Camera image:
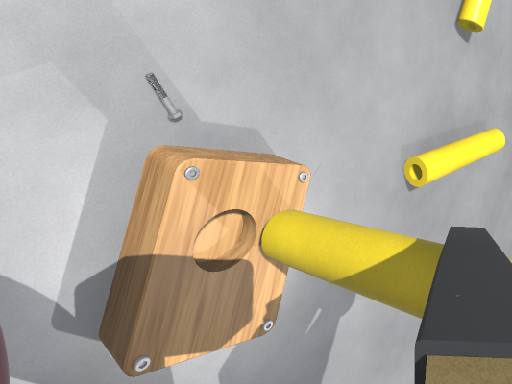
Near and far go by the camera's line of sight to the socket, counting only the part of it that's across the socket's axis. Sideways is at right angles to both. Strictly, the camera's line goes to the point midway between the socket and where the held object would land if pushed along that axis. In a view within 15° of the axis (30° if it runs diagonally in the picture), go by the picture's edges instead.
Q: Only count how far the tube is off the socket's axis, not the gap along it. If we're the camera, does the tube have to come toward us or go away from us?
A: toward us
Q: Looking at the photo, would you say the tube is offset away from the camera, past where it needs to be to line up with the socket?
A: Yes
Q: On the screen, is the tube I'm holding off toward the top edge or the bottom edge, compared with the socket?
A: top
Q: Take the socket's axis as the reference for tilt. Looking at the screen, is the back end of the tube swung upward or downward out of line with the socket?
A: upward
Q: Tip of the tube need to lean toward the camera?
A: Yes
